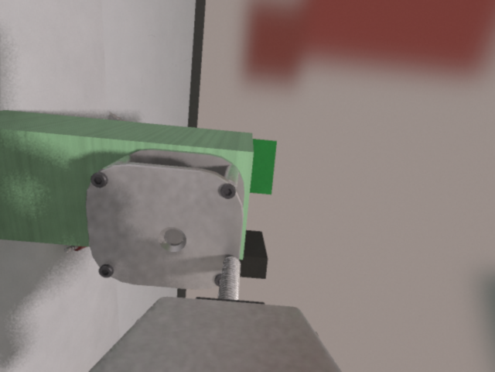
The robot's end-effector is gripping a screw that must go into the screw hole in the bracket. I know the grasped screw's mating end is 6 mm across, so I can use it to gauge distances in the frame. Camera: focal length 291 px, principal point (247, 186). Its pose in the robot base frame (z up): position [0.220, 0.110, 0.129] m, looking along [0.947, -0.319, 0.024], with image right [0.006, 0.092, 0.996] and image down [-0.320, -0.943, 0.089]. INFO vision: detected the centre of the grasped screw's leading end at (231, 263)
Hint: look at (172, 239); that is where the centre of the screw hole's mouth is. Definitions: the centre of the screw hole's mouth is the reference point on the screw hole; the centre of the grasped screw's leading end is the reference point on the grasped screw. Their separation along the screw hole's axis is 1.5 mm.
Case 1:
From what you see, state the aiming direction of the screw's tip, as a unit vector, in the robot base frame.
[1.00, 0.00, 0.00]

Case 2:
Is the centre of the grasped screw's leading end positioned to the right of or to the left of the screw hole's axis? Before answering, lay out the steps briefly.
Tip at (231, 263), screw hole at (172, 239)
Gap along the axis ≈ 1.5 mm
Pushed straight in, it lands at (231, 261)
Its miss has a component of 63.1 px right
Scale that way ≈ 3.0 px/mm
Offset = 63.1 / 3.0 = 21.0 mm
Answer: Right

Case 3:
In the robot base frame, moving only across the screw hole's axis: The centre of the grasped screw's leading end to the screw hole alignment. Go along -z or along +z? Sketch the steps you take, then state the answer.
Move right ≈ -21.0 mm, along [0.00, -0.20, 0.98]
Move to the far side ≈ -2.2 mm, along [0.00, -0.98, -0.20]
z: -21.0 × 0.98 + -2.2 × -0.2 = -20.1 mm
Answer: -z

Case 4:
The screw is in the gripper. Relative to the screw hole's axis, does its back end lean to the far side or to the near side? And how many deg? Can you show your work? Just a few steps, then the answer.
If it were straight, the screw would be seen about 34° from end-on
It's seen about 34° from end-on
Its back end leans 34 - 34 = 0°
Answer: 0 degrees

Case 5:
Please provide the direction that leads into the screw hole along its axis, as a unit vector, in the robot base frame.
[1.00, 0.00, 0.00]

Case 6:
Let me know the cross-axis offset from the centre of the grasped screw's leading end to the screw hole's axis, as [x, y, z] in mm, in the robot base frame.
[0.0, 6.4, -20.1]

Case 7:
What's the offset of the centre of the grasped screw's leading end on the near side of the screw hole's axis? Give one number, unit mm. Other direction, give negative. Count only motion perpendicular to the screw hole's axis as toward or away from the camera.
-2.2

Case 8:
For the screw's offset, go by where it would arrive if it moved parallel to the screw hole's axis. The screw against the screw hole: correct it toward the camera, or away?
toward the camera
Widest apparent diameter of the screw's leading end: 17 px
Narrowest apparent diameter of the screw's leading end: 15 px
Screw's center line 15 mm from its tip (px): (228, 294)
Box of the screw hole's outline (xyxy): [162, 230, 182, 248]
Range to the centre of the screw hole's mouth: 10.1 cm
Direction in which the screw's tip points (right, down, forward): [0.01, -0.32, 0.95]
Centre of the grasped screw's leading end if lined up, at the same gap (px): (171, 241)
